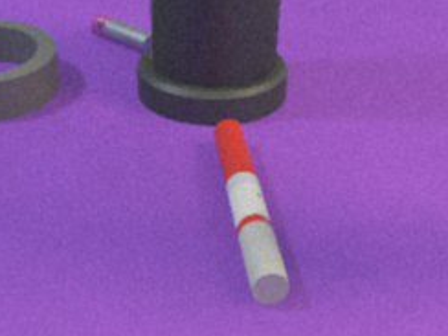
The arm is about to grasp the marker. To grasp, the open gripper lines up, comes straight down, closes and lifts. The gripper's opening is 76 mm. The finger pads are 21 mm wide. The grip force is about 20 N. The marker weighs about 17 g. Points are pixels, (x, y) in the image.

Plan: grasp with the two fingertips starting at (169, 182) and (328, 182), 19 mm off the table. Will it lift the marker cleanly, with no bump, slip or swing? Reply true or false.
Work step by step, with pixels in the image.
Way in: clear.
Between the pads: nothing. They close 2 mm short of it.
Answer: false
